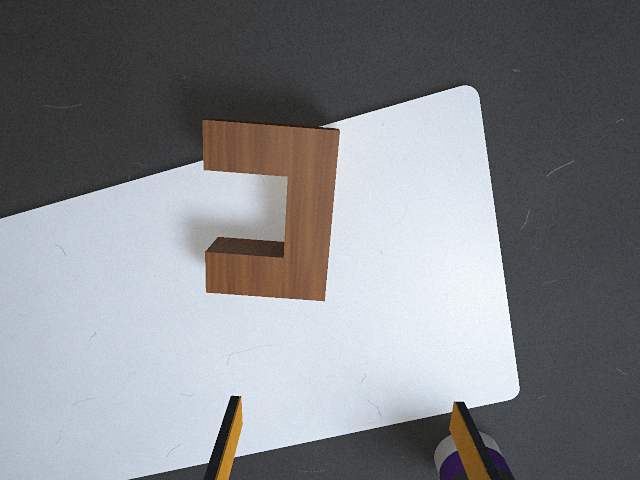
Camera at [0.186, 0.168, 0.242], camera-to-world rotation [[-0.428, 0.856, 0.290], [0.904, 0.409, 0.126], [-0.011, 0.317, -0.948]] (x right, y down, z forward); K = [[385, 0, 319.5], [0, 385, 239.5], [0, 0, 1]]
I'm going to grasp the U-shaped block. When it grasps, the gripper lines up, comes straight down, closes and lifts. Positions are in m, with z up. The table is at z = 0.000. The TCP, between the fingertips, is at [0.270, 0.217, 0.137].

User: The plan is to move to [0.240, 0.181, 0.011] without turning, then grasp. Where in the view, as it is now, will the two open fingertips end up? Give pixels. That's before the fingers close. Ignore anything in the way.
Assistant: [247, 203] and [363, 205]

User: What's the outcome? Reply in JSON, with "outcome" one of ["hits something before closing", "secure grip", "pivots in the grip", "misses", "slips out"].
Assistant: {"outcome": "secure grip"}

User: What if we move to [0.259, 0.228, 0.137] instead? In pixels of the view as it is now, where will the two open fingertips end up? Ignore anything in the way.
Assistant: [284, 398] and [496, 403]

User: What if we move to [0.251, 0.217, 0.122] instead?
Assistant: [269, 342] and [465, 346]
